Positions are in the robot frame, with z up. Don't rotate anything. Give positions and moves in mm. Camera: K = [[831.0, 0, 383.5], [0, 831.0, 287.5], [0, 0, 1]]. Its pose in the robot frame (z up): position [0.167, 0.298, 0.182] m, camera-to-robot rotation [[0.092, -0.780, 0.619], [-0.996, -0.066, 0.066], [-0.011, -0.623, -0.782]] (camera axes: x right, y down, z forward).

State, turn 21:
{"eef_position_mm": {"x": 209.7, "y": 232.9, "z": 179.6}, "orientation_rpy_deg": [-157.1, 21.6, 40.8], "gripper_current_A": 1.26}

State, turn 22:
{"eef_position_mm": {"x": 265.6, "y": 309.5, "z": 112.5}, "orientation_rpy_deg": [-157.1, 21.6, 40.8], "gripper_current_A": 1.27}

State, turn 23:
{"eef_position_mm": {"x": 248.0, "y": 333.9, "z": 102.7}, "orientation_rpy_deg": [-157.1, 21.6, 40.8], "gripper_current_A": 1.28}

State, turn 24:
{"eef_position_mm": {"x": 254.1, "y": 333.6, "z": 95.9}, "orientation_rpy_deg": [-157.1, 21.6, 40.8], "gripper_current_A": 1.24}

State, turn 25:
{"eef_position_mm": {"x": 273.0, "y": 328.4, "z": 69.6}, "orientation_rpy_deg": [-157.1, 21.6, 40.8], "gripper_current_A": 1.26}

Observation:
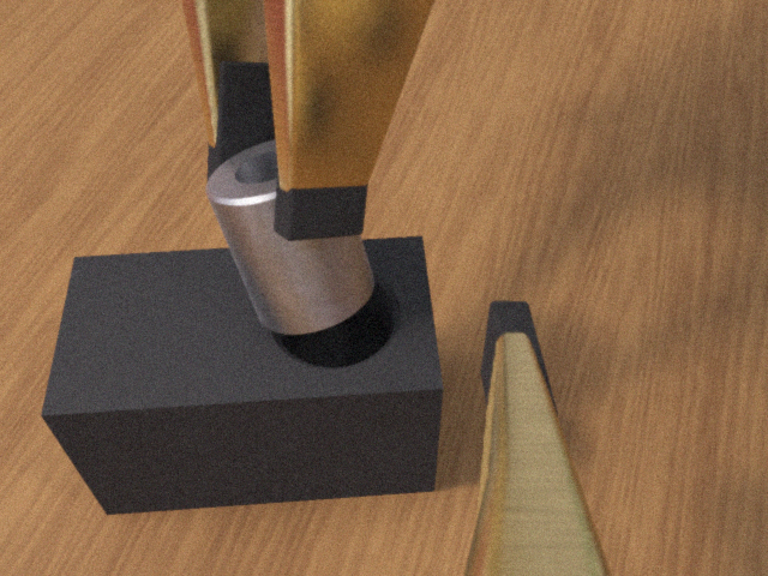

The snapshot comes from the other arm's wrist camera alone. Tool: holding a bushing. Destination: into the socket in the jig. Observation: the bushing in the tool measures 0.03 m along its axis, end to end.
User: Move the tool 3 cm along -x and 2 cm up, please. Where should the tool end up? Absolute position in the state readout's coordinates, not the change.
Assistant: {"x": 243.0, "y": 328.4, "z": 89.6}

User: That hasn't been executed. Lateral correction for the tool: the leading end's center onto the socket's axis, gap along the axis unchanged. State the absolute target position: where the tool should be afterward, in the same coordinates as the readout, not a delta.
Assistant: {"x": 272.2, "y": 324.7, "z": 69.6}

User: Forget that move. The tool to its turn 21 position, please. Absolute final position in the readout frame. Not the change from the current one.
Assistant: {"x": 209.7, "y": 232.9, "z": 179.6}
